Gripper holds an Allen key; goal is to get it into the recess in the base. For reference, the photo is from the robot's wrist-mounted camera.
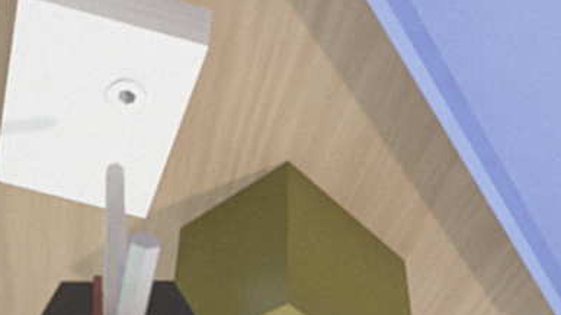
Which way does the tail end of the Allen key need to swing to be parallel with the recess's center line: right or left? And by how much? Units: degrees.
left, 5.2°
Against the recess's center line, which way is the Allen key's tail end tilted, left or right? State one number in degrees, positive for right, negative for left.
5.2
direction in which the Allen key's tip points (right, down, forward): [-0.01, -0.54, 0.84]
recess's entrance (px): (126, 97)
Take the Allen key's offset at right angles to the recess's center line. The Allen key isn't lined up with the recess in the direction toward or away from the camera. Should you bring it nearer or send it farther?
Farther
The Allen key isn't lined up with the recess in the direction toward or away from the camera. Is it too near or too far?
Too near
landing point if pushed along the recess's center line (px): (130, 93)
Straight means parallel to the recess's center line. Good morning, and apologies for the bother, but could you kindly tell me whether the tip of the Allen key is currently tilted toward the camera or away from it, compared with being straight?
Away
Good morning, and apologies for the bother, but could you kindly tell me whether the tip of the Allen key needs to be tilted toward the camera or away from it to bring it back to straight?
Toward
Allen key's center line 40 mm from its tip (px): (115, 293)
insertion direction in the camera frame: [0.14, -0.76, 0.64]
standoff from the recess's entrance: 23.4 mm
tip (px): (115, 170)
